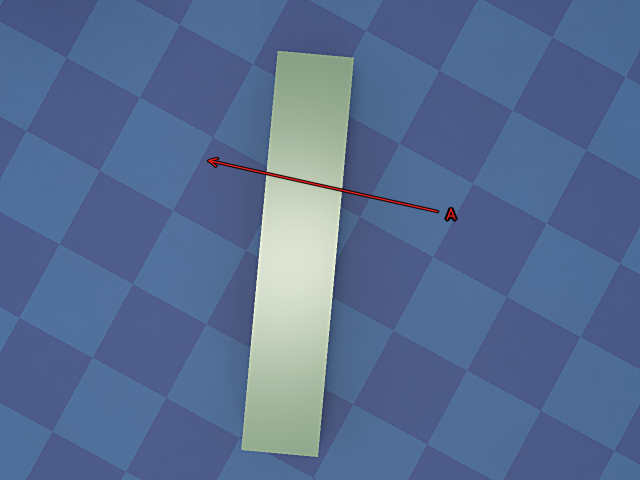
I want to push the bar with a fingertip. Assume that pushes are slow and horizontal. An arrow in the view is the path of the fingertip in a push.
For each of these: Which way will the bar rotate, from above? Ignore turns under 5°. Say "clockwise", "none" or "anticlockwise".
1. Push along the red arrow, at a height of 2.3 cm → anticlockwise
